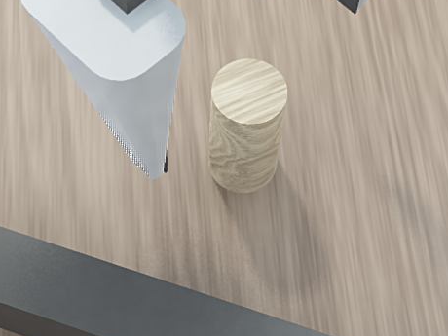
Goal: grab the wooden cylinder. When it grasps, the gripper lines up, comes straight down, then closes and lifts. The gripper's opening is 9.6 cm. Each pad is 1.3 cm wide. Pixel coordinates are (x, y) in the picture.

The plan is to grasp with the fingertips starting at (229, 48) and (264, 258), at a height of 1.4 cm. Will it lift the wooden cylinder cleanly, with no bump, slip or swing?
Yes
